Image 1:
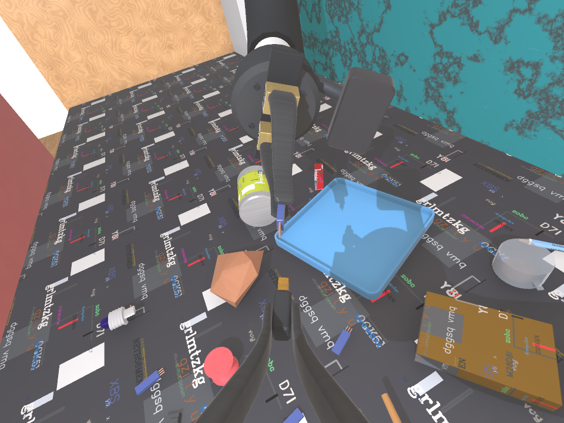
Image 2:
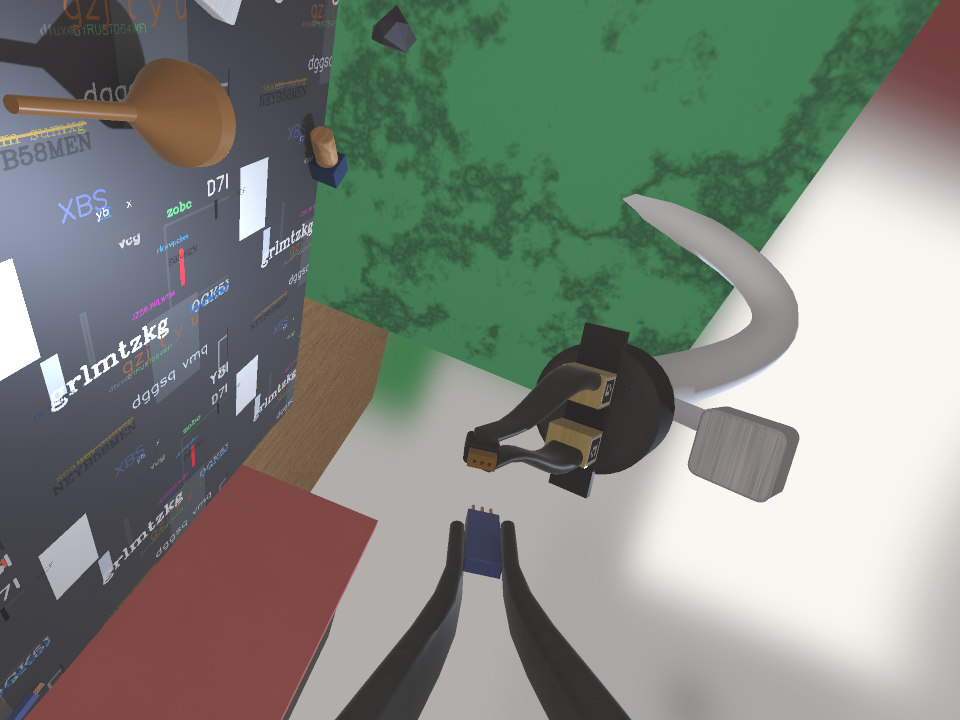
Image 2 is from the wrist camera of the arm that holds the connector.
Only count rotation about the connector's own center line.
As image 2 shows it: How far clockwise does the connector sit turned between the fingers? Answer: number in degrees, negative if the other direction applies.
13

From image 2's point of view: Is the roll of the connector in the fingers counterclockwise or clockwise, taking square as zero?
clockwise
